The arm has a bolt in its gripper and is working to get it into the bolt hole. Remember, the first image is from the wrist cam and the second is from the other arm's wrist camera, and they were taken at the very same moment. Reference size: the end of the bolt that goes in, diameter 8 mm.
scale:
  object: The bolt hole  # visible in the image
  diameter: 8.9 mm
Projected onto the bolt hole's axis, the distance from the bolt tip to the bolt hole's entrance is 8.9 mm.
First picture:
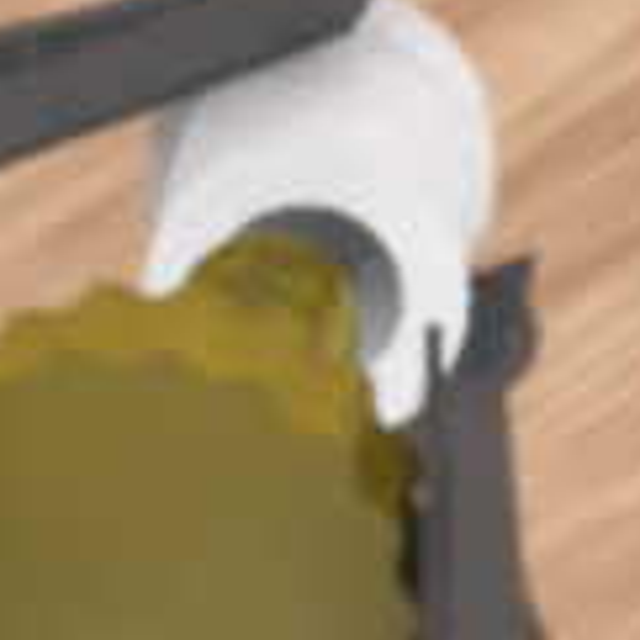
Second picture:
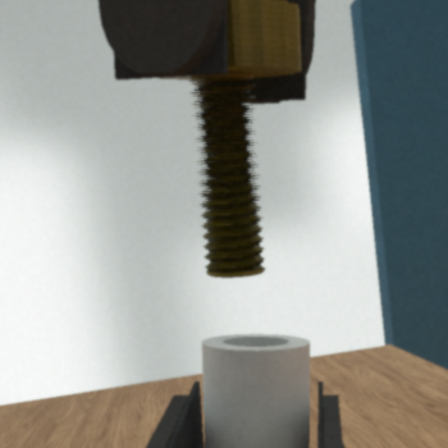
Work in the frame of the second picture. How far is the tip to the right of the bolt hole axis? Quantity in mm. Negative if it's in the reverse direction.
-2.5

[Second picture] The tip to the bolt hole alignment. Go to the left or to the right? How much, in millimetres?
right, 2.5 mm

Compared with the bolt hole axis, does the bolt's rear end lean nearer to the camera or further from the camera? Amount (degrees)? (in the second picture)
nearer, 5 deg

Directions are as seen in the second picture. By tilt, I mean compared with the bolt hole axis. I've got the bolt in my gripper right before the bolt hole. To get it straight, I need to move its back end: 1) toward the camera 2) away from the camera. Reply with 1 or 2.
2

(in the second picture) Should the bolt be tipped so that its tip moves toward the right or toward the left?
Its tip should move toward the left.

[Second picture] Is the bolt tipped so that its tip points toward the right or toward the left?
Its tip points toward the right.
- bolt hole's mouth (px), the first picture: (306, 298)
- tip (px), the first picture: (269, 316)
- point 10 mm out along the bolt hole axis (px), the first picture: (297, 376)
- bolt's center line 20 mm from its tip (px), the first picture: (185, 498)
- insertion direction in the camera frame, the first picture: [0.02, -0.40, 0.91]
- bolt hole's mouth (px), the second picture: (256, 341)
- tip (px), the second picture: (235, 273)
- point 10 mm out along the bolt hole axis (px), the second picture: (255, 264)
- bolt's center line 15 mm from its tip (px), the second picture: (226, 150)
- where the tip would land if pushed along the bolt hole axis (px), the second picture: (237, 341)
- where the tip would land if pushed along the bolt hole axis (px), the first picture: (279, 250)
